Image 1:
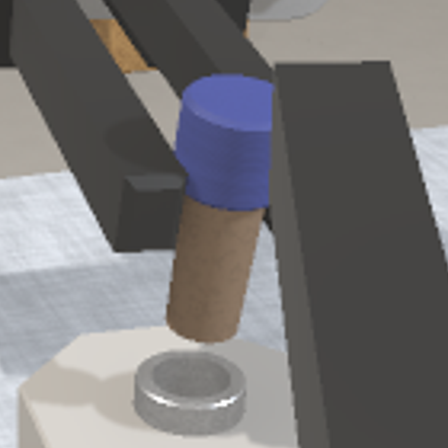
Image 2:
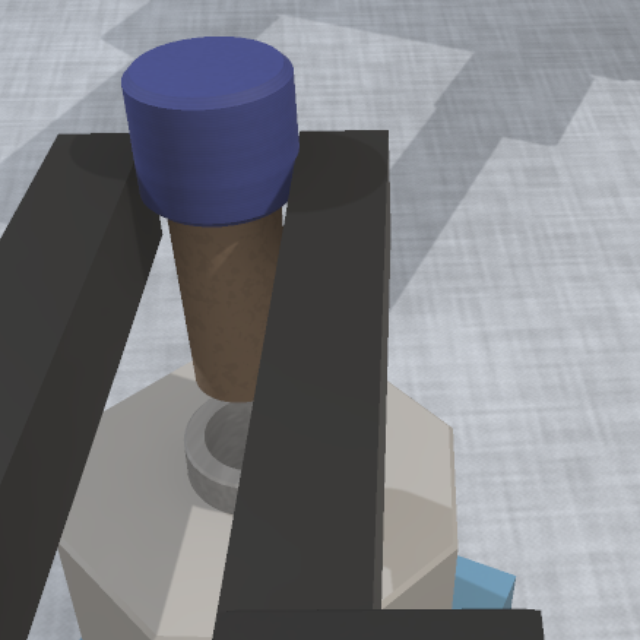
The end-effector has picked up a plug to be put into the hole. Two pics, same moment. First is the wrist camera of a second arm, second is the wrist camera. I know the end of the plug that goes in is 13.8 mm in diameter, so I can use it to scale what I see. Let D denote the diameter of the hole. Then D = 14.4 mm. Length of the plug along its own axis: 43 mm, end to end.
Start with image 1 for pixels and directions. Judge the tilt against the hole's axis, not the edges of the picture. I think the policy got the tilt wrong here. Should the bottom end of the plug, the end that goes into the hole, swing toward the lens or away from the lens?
toward

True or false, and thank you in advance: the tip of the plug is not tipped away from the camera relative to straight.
False

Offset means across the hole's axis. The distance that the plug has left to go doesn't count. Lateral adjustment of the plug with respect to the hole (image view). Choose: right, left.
Left

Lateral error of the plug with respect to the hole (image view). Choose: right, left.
Right

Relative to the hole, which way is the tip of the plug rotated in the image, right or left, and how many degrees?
Left, 5 degrees

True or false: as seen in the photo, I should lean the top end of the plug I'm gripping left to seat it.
True
